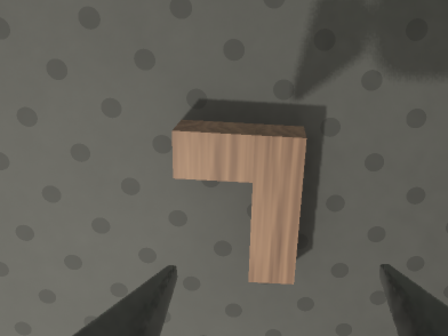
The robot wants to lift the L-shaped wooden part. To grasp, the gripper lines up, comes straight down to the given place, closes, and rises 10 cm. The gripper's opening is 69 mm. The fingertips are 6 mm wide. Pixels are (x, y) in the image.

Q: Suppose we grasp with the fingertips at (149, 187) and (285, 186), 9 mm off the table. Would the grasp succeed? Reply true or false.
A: false
